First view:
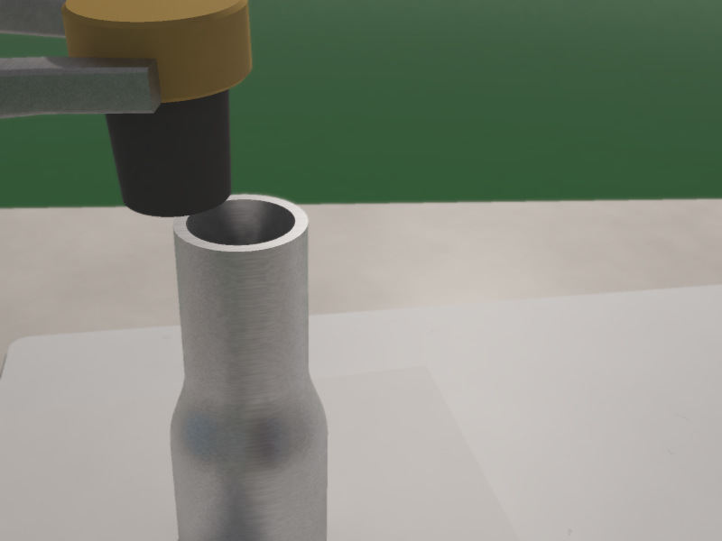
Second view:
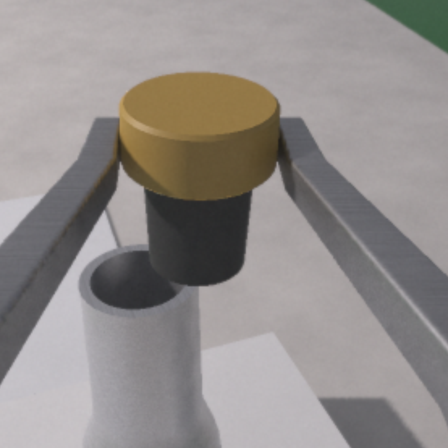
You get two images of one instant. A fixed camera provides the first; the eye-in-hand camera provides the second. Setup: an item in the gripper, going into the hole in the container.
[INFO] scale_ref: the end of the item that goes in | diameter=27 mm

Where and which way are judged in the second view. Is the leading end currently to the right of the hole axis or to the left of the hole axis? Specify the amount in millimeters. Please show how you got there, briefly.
Leading end at (197, 256), hole at (138, 278)
Gap along the axis ≈ 14.4 mm
Pushed straight in, it lands at (198, 301)
Its miss has a component of 58.9 px to the right
Scale that way ≈ 3.63 px/mm
Offset = 58.9 / 3.63 = 16.2 mm
Answer: 16.2 mm right
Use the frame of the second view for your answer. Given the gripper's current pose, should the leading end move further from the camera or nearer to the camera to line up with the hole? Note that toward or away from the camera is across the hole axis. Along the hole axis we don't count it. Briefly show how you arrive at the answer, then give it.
The second view: leading end at (197, 256), hole at (138, 278)
The first view: leading end at (177, 192), hole at (241, 221)
Let g be the gap along the axis, d the offset away from the second view's camera, and s the offset to the right in the second view
s ≈ 16.2 mm
In the second view it looks 4.2 mm out along the axis: 0.81 g + 0.59 d - 0.03 s = 4.2
In the first view it looks -14.2 mm across the axis (right is positive): 0.99 d - 0.16 s = -14.2
Solving: g = 14.3 mm, d = -11.7 mm
Answer: Further
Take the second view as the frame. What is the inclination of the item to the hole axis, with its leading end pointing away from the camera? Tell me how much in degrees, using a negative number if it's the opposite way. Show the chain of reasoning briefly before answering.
Leading end at (197, 256)
30 mm back along its center line: (198, 154)
If it were straight, that would be at (193, 153)
The difference has a component of 1.4 px nearer to the camera
At about 1.89 px/mm, that's 1.4 / 1.89 = 0.7 mm
Its top leans asin(0.7 / 30) = 1° that way, so its leading end points further from the camera
Answer: +1
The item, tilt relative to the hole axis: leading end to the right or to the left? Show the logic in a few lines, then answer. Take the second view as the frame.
Leading end at (197, 256)
30 mm back along its center line: (198, 154)
If it were straight, that would be at (193, 153)
The difference has a component of 5.3 px to the right
At about 4.11 px/mm, that's 5.3 / 4.11 = 1.3 mm
Its top leans asin(1.3 / 30) = 2° that way, so its leading end points to the left
Answer: Left
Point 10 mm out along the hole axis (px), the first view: (239, 184)
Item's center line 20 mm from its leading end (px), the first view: (168, 110)
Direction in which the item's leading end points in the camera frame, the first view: [0.00, 0.86, 0.51]
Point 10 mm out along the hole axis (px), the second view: (136, 248)
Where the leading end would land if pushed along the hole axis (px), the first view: (181, 248)
